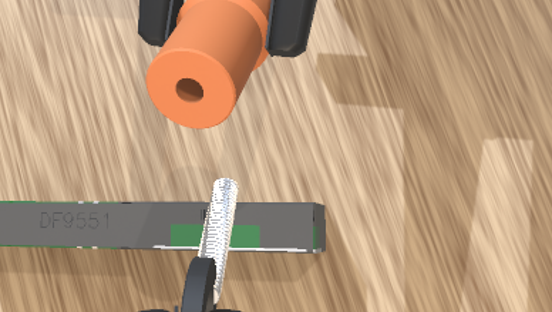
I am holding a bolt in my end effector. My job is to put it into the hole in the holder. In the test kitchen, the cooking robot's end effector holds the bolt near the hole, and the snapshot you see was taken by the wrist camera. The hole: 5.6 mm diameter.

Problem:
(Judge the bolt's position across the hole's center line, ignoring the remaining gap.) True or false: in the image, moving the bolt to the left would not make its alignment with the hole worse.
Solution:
True
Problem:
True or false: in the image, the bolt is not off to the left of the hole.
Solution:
True
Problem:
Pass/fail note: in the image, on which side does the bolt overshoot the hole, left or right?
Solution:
Right
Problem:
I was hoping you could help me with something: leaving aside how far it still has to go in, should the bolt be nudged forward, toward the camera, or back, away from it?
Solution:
forward
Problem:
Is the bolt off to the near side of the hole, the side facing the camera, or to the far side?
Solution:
far
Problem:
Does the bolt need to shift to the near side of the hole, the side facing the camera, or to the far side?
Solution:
near
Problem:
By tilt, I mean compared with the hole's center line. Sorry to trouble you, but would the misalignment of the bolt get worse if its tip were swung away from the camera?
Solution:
Yes
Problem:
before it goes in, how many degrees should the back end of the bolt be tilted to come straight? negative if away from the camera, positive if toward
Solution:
-6.4°
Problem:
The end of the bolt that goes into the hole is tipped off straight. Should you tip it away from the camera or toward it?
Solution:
toward
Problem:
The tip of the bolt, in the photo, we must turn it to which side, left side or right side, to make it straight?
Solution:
right
